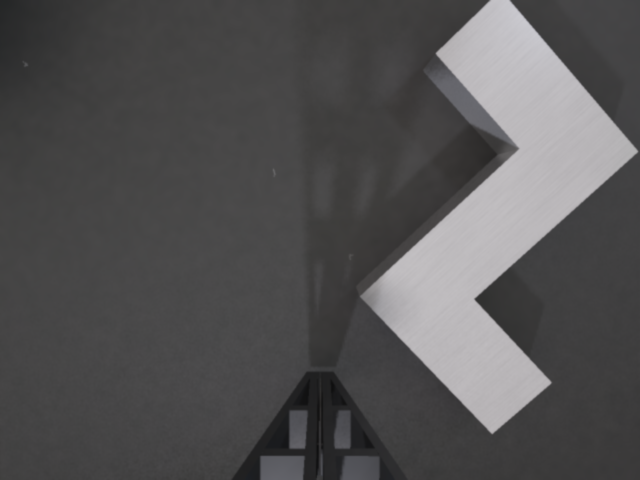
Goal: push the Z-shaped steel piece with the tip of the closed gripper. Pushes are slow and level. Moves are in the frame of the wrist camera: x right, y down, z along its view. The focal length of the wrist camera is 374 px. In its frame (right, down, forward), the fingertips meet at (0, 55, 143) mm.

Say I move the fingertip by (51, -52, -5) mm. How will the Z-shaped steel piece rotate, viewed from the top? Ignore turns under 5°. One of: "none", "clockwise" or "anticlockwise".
none

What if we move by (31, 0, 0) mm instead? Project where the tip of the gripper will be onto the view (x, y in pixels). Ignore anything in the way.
(401, 382)
